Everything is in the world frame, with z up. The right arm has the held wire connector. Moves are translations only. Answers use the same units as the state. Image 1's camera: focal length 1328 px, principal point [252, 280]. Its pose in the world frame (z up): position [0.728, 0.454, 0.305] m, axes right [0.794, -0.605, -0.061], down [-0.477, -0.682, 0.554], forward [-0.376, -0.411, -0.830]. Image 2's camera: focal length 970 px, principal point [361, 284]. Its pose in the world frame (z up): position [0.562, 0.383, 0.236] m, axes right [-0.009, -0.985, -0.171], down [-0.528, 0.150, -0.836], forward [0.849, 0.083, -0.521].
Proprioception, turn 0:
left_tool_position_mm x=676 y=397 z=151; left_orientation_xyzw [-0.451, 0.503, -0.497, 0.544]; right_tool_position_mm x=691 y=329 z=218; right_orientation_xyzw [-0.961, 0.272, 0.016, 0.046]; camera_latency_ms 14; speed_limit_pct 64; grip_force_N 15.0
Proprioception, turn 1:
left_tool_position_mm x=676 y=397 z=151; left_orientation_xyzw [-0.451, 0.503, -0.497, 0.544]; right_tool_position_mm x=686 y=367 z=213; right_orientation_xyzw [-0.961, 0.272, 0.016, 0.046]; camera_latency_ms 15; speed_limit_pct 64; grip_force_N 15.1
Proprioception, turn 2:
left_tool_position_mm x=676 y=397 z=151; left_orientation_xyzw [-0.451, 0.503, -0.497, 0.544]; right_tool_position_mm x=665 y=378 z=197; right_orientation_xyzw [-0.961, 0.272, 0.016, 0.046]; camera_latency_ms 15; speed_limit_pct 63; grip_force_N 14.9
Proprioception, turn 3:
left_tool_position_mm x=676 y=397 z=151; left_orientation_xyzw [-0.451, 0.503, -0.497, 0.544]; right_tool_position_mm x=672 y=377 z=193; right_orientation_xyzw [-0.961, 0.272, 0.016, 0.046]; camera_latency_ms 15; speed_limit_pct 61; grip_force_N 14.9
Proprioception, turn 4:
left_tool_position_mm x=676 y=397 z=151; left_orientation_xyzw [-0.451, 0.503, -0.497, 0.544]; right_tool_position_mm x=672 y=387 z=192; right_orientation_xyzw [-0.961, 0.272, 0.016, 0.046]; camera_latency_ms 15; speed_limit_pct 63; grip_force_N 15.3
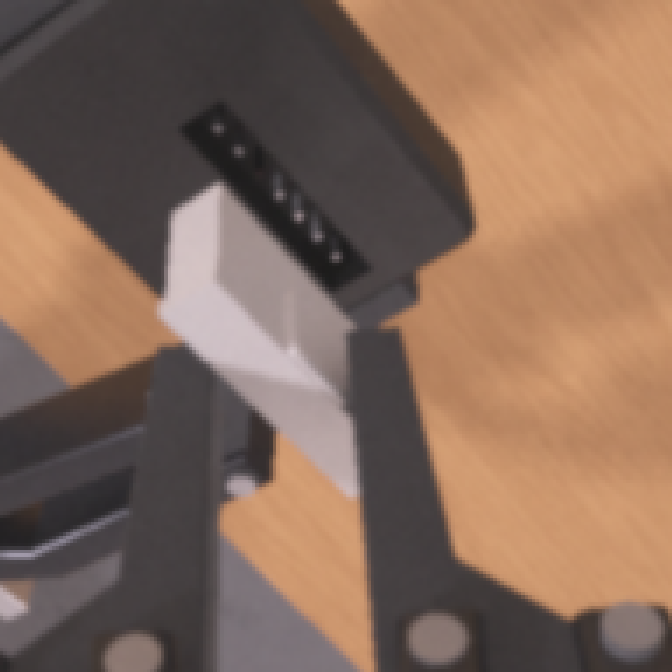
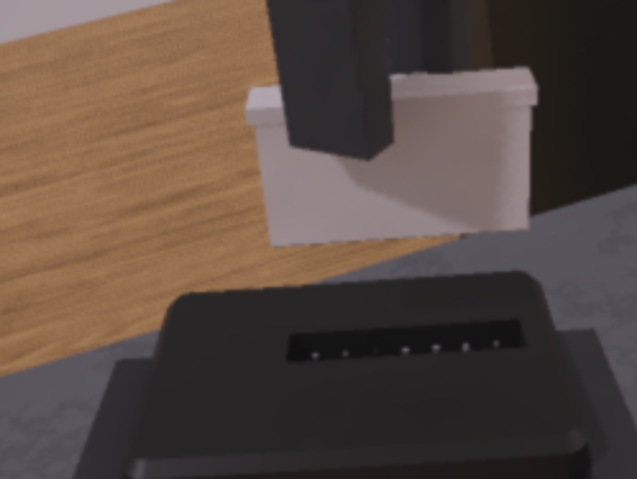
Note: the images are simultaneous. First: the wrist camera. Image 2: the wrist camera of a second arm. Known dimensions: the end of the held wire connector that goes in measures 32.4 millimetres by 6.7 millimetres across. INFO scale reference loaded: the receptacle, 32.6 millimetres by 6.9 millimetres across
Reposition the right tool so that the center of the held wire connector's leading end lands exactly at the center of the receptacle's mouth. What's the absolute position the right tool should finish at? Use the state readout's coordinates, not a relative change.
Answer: x=672 y=389 z=174

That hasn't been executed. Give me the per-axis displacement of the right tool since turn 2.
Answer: x=7 y=9 z=-5

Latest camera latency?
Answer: 15 ms
